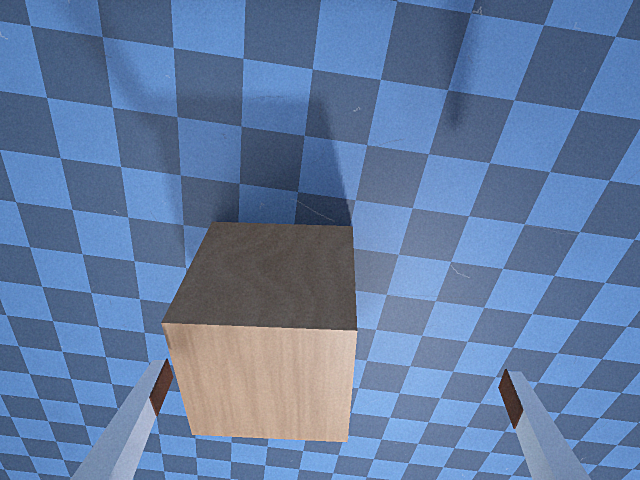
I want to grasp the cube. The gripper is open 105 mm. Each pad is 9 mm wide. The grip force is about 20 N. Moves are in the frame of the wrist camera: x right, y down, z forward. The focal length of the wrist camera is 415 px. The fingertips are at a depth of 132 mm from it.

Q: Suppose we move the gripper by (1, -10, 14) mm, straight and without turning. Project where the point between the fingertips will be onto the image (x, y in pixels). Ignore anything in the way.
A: (334, 332)

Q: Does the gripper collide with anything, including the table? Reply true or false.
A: true
